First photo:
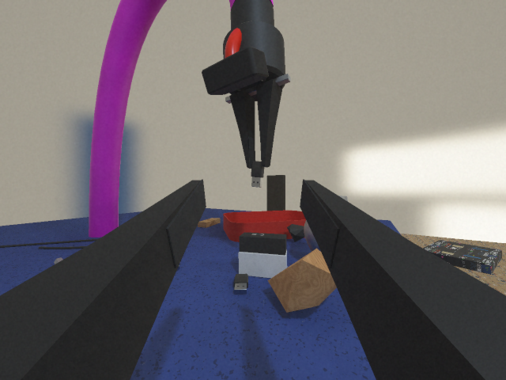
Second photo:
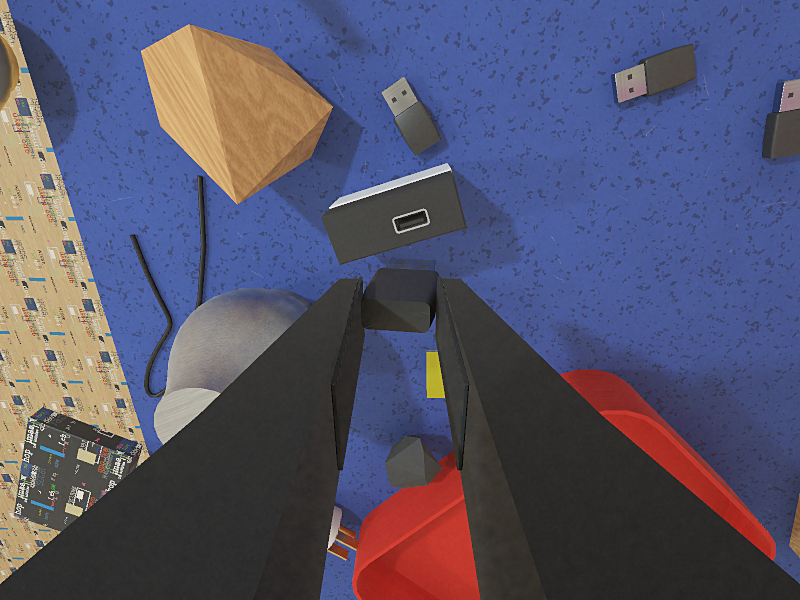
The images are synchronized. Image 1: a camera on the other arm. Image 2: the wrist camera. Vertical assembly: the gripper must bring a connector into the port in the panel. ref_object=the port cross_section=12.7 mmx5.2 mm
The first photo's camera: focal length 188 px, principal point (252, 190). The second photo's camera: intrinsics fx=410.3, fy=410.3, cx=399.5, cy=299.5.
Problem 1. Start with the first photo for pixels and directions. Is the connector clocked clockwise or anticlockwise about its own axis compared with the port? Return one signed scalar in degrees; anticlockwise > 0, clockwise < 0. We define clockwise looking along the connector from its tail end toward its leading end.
-18
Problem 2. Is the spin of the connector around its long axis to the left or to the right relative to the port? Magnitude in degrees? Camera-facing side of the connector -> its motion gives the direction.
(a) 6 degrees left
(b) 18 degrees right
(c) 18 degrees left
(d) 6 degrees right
c
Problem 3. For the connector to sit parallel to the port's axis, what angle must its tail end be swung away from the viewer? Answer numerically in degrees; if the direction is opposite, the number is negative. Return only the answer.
3
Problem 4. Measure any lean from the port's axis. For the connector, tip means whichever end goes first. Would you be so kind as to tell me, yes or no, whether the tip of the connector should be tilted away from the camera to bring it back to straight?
No
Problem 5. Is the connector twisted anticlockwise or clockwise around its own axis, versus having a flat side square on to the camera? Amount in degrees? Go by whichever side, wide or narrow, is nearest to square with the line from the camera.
Unclear from this view: probably between 61 degrees clockwise and 14 degrees clockwise. I'd look again from closer, or from another side.
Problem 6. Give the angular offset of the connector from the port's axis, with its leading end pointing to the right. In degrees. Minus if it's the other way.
-5
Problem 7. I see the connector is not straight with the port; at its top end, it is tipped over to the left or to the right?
It is tipped to the right.
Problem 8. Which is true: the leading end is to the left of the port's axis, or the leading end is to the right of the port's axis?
Left
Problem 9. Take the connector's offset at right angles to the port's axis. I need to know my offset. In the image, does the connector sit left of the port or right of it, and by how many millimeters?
Left of it, 1.7 mm
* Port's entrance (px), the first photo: (257, 234)
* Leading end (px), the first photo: (256, 186)
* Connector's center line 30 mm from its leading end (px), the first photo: (258, 162)
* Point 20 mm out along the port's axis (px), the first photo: (257, 218)
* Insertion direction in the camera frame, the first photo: [0.00, 1.00, 0.01]
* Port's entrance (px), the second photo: (411, 221)
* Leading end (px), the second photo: (413, 267)
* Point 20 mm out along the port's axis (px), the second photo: (409, 233)
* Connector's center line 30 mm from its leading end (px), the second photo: (395, 314)
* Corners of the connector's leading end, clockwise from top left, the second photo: (390, 258), (436, 260), (435, 276), (391, 274)
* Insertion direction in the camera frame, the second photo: [0.04, -0.39, 0.92]
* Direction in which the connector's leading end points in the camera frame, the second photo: [0.15, -0.38, 0.91]
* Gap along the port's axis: 57.8 mm
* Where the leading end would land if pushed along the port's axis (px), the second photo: (415, 220)
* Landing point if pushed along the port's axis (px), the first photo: (256, 234)
